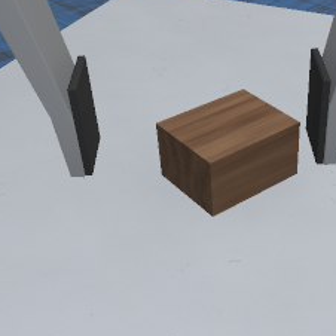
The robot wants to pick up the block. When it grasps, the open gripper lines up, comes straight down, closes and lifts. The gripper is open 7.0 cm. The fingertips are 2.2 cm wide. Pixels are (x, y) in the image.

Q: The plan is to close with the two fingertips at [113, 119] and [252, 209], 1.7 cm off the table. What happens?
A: It's held firmly, and lifts cleanly.
